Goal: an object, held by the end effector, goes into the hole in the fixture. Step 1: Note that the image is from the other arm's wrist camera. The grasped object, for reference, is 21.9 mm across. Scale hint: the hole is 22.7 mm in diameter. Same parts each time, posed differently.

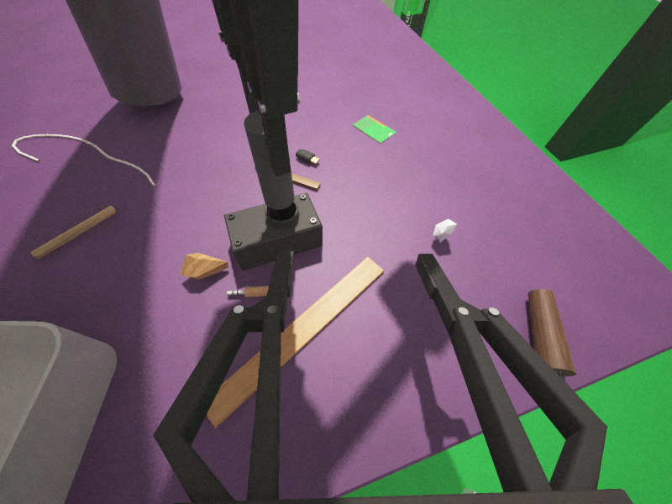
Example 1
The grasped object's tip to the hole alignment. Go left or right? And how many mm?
0.0 mm
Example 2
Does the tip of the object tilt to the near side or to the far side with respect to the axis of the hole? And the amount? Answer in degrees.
0 degrees
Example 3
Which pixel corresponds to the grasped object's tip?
(279, 197)

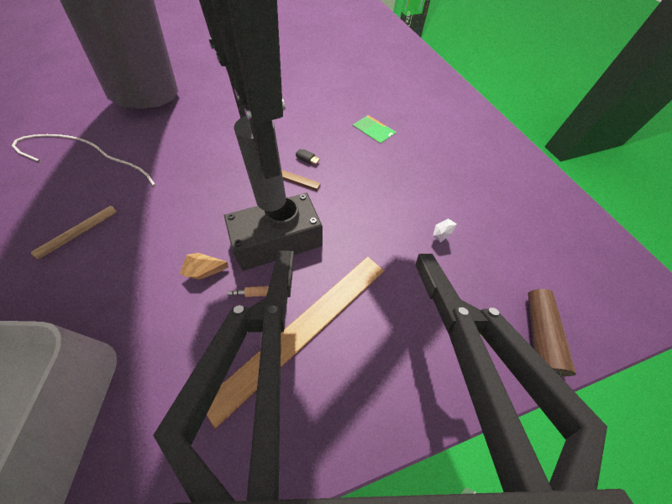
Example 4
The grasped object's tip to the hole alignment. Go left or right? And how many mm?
Right, 6.0 mm
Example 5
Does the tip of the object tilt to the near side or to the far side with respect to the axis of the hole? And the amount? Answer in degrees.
0 degrees
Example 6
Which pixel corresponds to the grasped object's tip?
(271, 199)

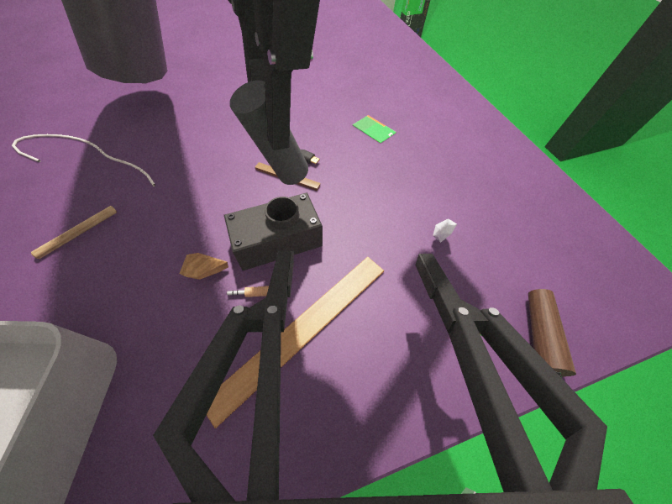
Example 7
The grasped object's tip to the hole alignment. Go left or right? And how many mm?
Left, 12.6 mm
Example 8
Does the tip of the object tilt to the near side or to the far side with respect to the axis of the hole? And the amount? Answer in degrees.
Far side, 6 degrees
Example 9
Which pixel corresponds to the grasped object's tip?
(293, 171)

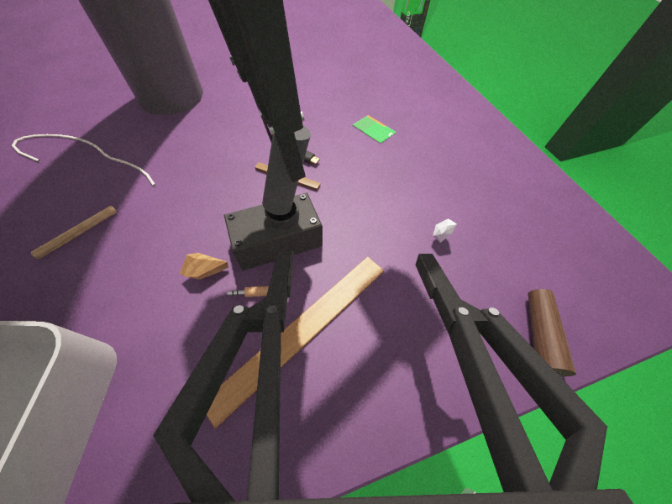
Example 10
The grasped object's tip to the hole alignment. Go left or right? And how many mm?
Right, 2.7 mm
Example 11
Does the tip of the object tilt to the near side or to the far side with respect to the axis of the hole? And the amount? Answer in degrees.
Near side, 5 degrees
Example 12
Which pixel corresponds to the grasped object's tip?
(277, 204)

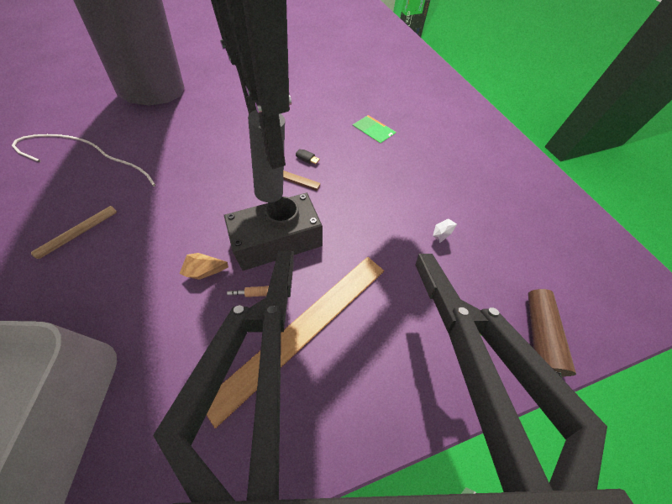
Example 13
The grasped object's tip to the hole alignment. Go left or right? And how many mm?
Right, 6.8 mm
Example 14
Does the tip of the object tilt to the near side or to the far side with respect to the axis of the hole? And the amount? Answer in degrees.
Near side, 1 degree
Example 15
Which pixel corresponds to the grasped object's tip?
(268, 192)

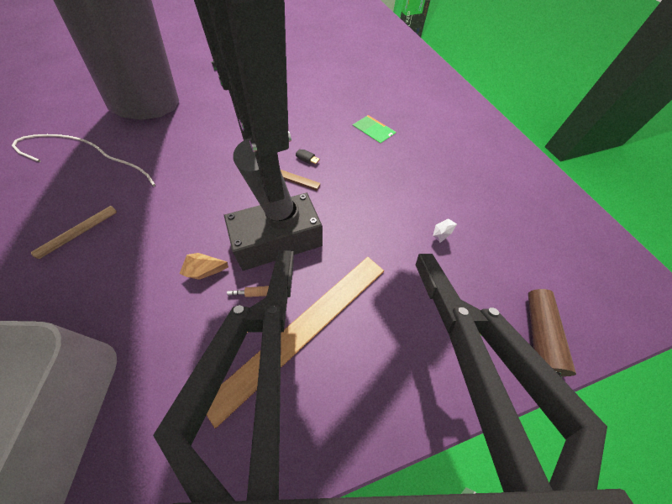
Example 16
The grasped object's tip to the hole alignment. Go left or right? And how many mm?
Right, 1.7 mm
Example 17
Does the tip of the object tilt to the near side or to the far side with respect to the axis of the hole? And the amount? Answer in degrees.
Far side, 11 degrees
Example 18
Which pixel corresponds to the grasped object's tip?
(278, 206)

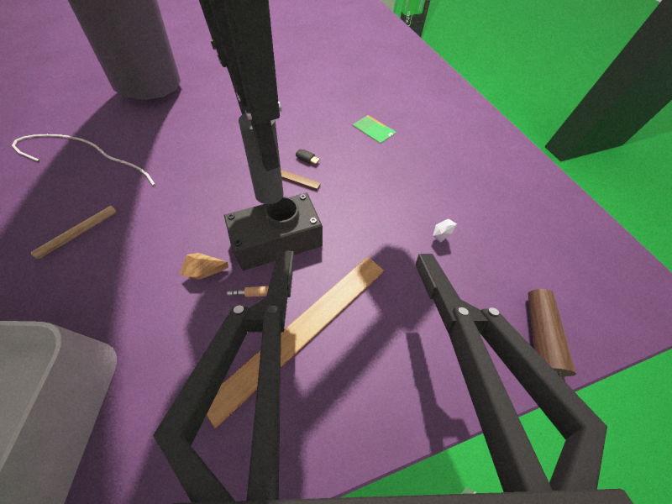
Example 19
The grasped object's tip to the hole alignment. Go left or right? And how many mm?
Right, 6.7 mm
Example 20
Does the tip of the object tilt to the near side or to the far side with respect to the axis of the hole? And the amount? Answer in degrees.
Near side, 4 degrees
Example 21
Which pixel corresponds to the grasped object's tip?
(269, 194)

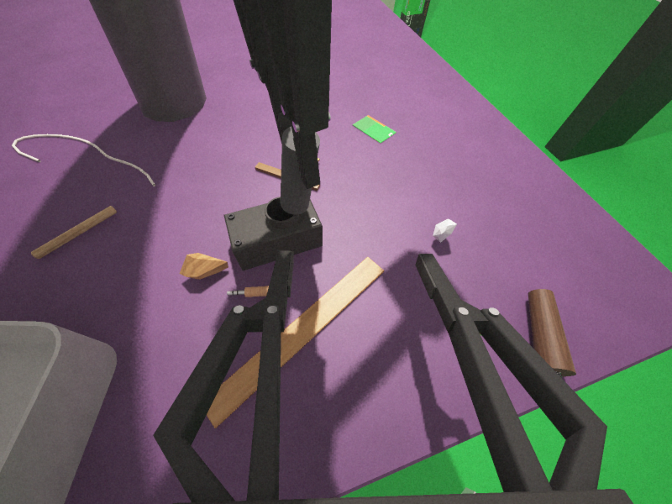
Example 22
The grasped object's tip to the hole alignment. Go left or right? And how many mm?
Left, 10.6 mm
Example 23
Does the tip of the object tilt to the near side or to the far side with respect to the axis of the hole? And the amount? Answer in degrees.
Far side, 5 degrees
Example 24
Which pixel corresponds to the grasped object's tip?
(294, 202)
